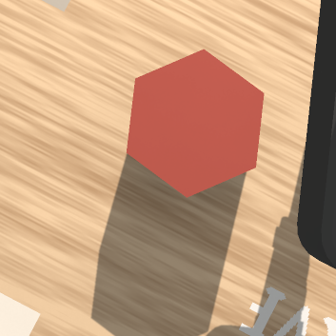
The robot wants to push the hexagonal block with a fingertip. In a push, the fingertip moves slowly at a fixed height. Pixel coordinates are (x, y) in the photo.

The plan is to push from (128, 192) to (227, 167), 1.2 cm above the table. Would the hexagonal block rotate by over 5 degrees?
Yes
